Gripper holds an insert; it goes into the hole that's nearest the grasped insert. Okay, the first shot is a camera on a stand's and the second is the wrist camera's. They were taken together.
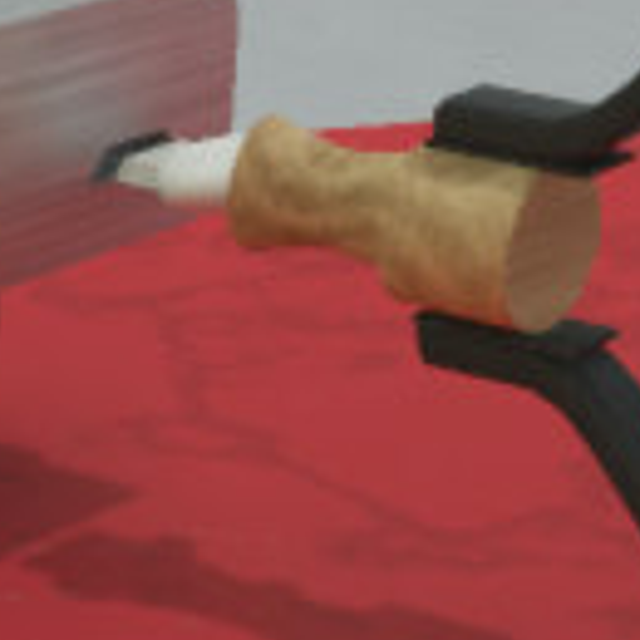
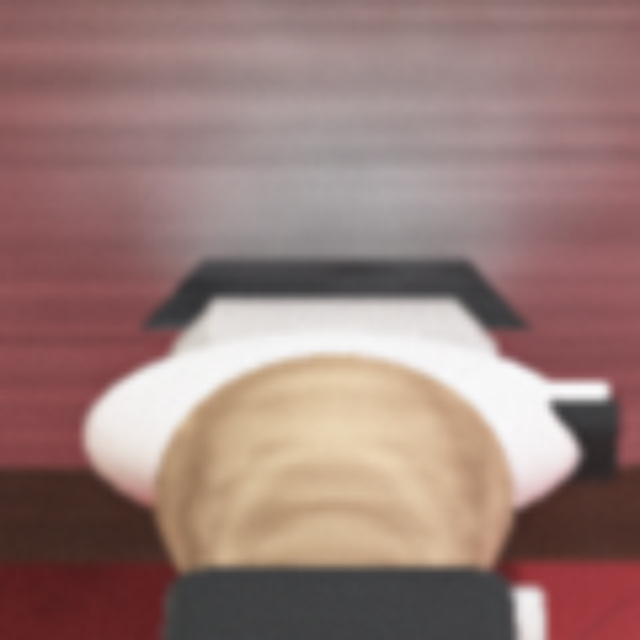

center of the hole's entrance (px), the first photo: [134, 155]
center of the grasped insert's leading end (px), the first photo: [150, 158]
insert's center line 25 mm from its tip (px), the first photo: [300, 191]
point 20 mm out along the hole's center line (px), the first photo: [253, 180]
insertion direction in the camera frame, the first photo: [-0.77, -0.13, 0.62]
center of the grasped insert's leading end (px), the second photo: [335, 318]
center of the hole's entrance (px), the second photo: [335, 295]
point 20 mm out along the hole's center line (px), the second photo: [334, 482]
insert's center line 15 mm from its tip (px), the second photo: [334, 458]
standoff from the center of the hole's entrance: 3 mm
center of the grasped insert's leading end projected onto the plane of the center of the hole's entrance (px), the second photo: [335, 295]
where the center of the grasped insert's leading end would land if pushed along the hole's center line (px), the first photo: [134, 155]

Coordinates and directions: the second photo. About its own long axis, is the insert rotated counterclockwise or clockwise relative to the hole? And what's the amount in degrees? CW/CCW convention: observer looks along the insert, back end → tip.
0°

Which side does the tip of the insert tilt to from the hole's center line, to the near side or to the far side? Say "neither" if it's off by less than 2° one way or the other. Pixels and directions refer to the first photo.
neither

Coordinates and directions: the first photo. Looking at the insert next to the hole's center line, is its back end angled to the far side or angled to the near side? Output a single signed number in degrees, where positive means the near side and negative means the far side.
0
